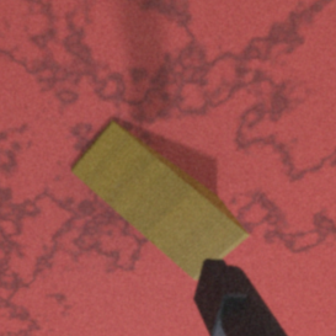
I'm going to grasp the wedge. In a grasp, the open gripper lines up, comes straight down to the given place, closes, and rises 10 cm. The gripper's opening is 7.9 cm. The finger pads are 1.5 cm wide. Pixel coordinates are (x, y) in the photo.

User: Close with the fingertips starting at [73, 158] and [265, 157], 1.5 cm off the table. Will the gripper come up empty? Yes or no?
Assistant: Yes
